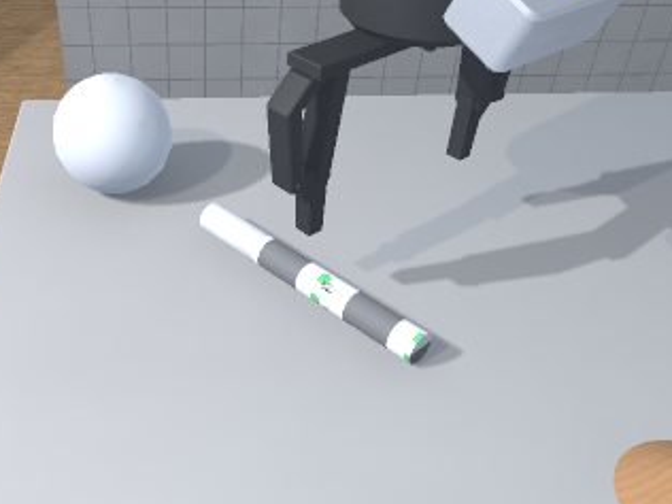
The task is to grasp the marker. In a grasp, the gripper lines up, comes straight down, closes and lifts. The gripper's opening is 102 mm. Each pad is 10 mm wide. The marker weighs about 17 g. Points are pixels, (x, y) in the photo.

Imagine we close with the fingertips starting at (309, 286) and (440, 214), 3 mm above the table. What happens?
A finger hits the marker on the way in.
